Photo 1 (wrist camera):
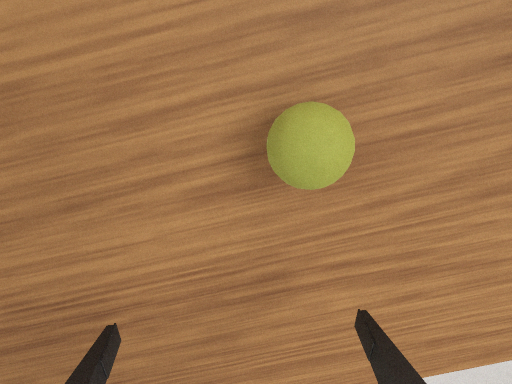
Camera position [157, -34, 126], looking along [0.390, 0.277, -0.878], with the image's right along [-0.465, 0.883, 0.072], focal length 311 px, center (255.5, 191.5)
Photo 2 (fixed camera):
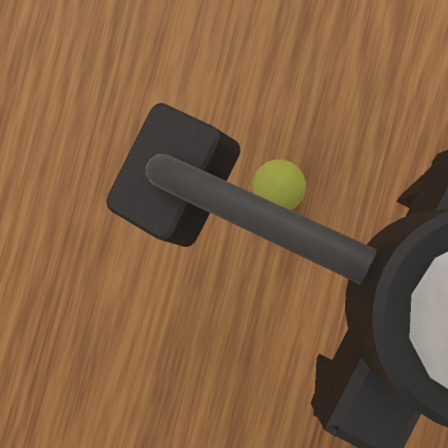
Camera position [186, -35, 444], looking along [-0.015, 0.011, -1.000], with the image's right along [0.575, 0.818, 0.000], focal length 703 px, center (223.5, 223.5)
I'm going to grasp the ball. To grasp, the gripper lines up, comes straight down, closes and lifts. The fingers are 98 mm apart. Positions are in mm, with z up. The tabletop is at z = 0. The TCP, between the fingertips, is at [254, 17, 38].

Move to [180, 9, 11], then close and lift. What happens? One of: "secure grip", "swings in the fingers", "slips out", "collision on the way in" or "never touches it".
secure grip
